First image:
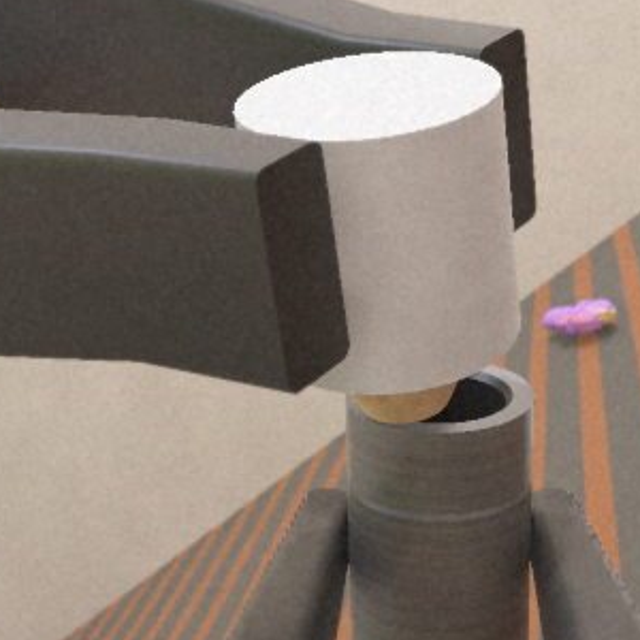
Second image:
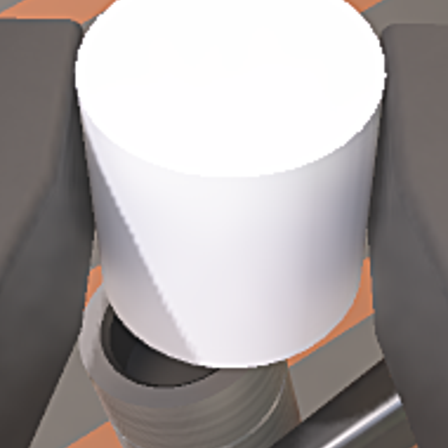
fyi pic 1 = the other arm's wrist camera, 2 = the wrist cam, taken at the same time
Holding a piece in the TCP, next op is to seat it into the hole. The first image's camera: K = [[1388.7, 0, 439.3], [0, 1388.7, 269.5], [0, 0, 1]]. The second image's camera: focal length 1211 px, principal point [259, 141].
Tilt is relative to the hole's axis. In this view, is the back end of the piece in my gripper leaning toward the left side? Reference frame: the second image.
No
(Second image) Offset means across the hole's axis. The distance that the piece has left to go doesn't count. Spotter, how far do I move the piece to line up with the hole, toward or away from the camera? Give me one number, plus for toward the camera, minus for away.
-1.9 mm
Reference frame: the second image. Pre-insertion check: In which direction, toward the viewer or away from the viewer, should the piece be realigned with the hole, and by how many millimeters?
Away from the viewer, 1.9 mm
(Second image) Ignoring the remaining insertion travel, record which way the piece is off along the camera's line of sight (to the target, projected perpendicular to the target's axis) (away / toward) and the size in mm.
Toward, 1.9 mm
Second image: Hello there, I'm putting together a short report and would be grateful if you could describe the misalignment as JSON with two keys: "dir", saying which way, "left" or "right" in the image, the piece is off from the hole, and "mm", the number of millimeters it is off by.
{"dir": "right", "mm": 6.1}
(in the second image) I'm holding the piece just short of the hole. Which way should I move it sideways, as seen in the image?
Left.
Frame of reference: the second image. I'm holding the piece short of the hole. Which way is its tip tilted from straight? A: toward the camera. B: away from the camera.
B
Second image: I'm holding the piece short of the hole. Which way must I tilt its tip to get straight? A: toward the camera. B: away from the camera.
A
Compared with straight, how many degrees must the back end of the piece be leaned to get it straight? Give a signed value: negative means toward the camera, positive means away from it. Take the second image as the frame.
+3°
